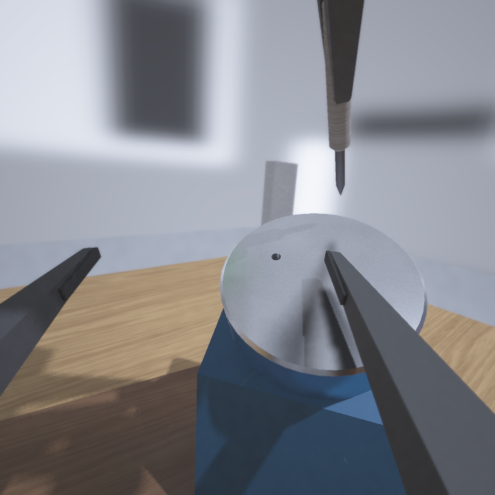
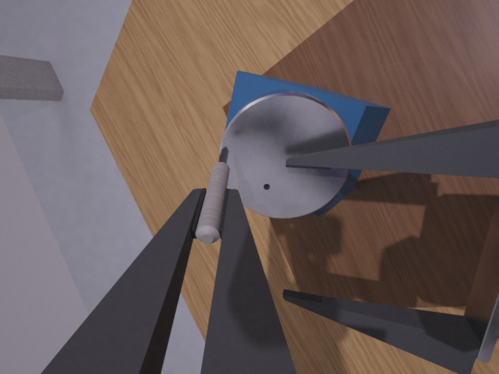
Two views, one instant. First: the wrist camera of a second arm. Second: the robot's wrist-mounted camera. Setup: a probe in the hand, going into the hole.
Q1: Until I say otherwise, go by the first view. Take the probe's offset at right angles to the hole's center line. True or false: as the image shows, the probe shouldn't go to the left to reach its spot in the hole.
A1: False

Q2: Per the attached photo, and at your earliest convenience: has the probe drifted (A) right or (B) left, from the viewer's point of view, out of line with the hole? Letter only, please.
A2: A

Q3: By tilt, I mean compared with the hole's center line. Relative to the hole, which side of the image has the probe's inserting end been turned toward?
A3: Right

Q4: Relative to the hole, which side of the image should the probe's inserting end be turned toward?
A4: Left

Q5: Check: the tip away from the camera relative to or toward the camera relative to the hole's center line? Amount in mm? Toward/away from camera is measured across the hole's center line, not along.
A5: 28.5 mm away

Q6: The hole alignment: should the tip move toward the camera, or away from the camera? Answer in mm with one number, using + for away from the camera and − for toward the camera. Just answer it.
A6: -28.5

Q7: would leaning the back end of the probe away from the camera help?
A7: yes

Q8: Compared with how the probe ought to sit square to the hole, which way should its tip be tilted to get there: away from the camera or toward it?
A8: Toward it

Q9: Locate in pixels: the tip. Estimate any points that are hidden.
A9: (340, 194)

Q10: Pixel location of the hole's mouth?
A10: (276, 256)

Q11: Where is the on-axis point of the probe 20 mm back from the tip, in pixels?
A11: (339, 158)

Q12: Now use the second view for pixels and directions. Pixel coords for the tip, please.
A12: (226, 146)

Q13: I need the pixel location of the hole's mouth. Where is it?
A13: (266, 186)

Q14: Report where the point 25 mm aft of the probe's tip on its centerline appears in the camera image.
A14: (221, 167)

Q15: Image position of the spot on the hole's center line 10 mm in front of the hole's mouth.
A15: (266, 193)

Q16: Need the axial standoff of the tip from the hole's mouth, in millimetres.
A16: 15.4

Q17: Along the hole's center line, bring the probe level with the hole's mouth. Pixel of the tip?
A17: (230, 139)

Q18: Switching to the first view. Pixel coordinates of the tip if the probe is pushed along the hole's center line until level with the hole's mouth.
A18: (336, 219)

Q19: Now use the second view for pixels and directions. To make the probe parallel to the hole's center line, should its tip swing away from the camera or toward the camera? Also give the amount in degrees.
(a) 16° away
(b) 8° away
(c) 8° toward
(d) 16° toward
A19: b
